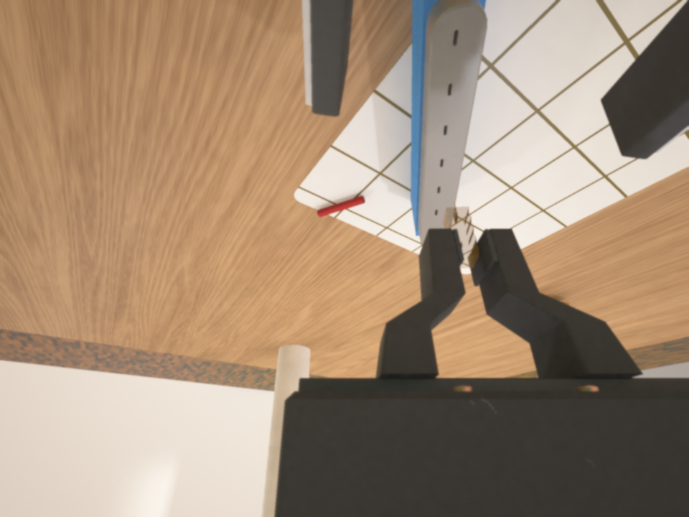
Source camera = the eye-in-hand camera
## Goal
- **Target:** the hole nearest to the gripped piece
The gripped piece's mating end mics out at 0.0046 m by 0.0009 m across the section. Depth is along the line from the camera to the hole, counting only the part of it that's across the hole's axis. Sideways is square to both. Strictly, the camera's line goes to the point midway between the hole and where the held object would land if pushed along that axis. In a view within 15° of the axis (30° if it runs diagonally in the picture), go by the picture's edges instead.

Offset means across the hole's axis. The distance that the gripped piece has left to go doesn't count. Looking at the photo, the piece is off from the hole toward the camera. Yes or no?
Yes
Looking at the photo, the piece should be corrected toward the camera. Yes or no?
No
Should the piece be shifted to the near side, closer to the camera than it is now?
No
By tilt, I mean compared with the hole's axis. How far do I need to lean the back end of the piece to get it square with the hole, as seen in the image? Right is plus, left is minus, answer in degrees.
2°
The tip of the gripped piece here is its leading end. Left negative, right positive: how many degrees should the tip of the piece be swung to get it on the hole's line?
-2°
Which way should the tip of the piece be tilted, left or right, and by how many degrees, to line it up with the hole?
Left, 2 degrees
